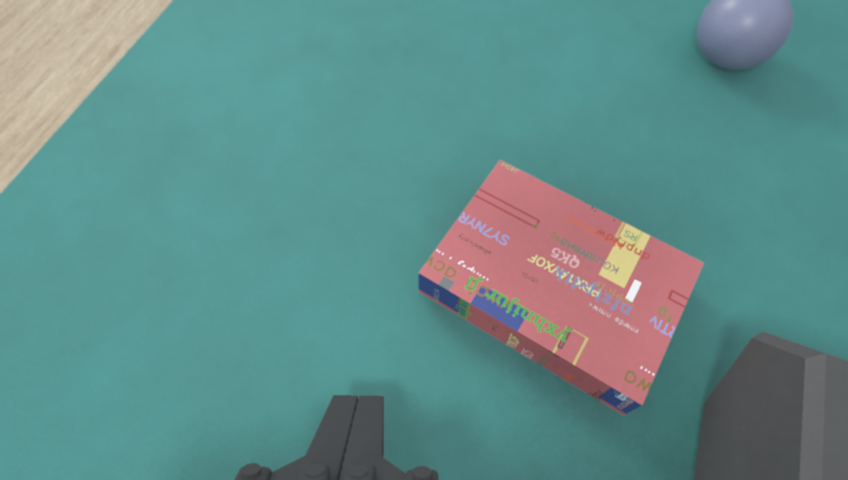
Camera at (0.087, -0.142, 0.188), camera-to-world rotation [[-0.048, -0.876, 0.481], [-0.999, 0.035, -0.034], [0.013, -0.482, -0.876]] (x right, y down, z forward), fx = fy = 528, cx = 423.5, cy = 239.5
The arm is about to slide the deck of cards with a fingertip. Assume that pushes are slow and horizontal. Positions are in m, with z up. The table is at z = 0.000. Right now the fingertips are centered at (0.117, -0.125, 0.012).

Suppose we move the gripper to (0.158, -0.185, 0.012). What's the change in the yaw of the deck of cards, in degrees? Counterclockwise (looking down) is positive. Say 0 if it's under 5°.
0

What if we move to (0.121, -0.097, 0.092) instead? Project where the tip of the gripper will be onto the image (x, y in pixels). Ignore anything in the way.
(171, 333)

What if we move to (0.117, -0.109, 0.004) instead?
(312, 430)

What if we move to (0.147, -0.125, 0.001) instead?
(362, 343)
